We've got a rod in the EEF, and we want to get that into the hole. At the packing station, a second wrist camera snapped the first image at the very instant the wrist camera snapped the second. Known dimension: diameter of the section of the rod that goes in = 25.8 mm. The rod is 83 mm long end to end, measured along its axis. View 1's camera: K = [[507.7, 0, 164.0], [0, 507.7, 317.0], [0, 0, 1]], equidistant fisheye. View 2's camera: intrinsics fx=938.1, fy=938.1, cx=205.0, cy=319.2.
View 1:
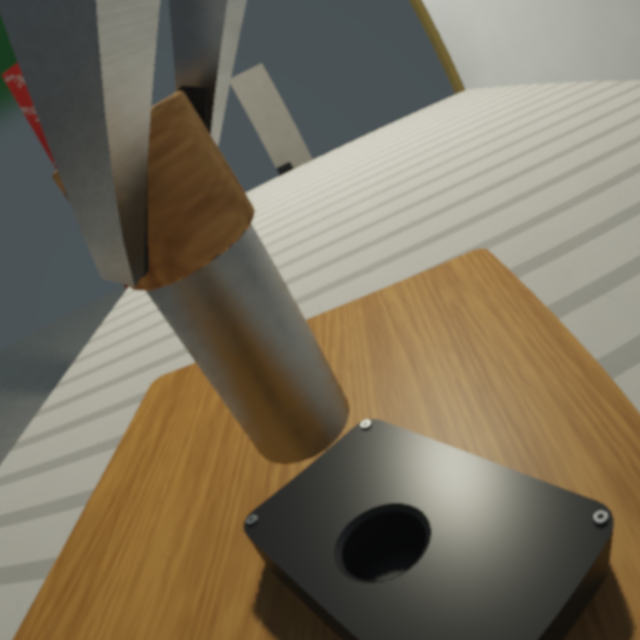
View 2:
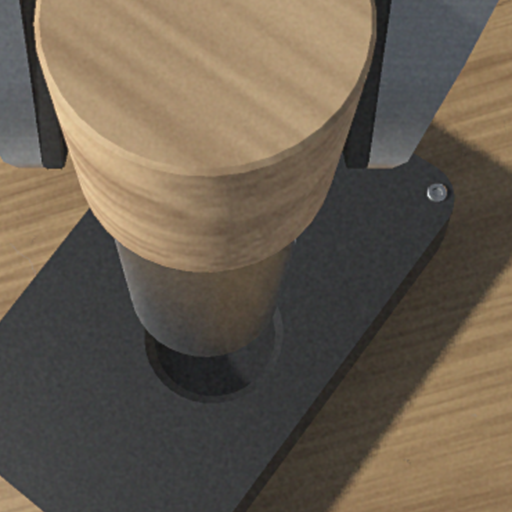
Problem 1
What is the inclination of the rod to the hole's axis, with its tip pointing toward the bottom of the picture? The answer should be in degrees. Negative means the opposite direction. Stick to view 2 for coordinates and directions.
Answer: 0.6

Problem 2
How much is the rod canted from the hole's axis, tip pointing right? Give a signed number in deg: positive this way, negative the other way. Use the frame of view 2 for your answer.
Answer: -8.2

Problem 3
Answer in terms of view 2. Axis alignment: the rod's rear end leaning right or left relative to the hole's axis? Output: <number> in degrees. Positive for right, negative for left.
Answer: 8.2

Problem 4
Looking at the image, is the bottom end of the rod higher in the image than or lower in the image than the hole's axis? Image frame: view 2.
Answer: Lower

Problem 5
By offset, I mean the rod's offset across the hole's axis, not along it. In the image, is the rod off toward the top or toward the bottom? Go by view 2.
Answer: Bottom

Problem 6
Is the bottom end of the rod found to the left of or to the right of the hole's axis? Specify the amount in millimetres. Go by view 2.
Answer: 6.2 mm right

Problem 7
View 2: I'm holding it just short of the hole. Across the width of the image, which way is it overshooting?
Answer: To the right.

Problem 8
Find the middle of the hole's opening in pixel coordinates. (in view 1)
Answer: (381, 541)

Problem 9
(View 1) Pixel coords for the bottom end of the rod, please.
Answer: (304, 428)

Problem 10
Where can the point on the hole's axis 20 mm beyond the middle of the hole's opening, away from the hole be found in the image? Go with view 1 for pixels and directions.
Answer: (364, 500)

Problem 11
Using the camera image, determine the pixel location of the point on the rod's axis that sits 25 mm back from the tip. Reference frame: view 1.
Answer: (260, 356)

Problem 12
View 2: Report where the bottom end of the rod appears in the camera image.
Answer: (205, 286)

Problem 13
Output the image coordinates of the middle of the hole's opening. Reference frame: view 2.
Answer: (213, 333)

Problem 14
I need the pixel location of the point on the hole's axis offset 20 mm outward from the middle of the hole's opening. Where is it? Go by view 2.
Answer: (200, 312)

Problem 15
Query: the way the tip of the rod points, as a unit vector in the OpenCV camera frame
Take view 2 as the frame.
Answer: [0.00, 0.25, 0.97]

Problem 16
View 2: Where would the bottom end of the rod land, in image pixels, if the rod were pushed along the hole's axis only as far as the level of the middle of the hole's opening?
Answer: (239, 351)

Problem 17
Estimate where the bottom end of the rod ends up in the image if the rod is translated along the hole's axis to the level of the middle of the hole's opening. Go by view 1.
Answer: (365, 557)

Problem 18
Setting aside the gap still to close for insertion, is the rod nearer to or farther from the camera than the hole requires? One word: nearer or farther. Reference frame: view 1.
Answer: nearer

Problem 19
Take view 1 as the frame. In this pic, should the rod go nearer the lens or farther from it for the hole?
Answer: Farther

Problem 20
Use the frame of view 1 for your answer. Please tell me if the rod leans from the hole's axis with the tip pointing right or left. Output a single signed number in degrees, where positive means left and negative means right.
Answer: -3.4

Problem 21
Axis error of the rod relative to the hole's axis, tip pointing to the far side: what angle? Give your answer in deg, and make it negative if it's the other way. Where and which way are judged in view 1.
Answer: 7.5
